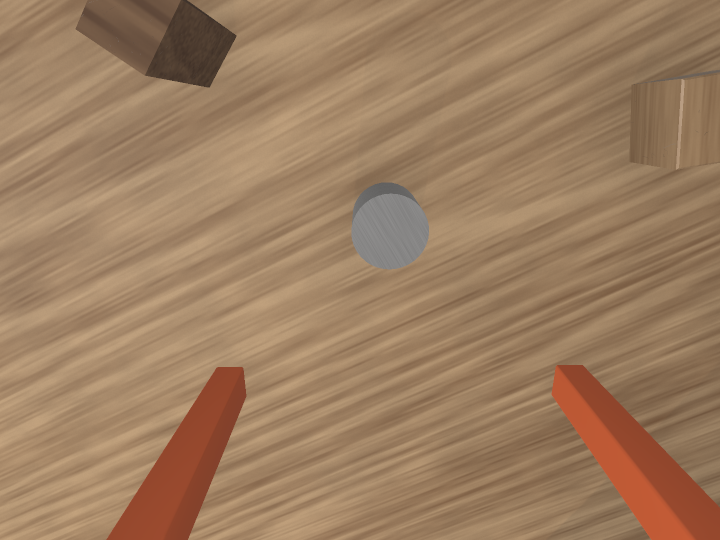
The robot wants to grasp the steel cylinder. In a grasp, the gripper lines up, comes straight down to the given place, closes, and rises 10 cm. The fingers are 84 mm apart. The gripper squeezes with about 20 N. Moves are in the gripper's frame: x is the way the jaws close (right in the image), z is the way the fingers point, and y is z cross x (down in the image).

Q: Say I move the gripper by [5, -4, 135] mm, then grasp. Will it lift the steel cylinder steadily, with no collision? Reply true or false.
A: false
